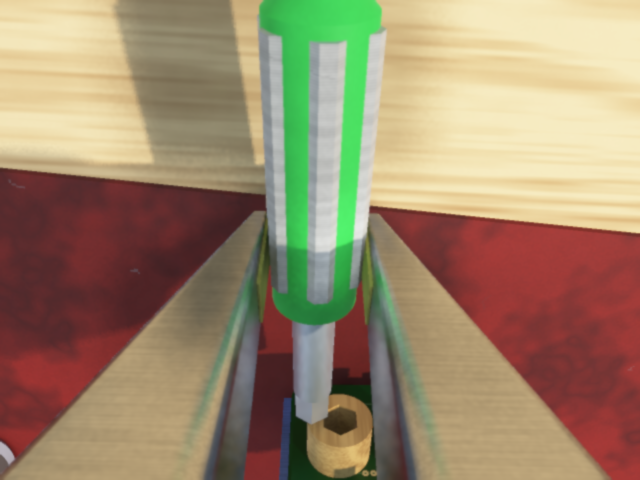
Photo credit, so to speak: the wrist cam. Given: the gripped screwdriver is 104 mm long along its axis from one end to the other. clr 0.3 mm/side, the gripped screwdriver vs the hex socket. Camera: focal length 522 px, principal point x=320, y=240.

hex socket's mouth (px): x=340, y=419
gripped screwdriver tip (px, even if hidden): x=311, y=409
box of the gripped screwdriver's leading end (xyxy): [298, 396, 325, 422]
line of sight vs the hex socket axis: 40°
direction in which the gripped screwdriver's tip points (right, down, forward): [-0.02, 0.78, 0.63]
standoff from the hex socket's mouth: 1.9 mm
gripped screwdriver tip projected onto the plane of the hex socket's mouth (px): x=311, y=414
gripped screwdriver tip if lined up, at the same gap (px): x=340, y=414
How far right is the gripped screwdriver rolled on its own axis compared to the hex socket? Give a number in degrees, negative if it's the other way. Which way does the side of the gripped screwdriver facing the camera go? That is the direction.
-1
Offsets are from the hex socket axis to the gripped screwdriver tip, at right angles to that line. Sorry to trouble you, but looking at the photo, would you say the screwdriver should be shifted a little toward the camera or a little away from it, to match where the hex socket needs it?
toward
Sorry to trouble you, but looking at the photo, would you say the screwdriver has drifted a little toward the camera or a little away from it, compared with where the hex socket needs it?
away
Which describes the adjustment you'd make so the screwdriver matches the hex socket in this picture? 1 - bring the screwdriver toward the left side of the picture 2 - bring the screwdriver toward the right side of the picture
2
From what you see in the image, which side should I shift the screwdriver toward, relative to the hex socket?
The right
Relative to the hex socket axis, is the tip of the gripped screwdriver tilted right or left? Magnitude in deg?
0°
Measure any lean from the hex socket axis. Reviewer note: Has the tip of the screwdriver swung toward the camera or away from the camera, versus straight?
The tip has swung 7° away from the camera.
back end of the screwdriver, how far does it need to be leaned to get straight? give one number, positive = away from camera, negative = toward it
+7°
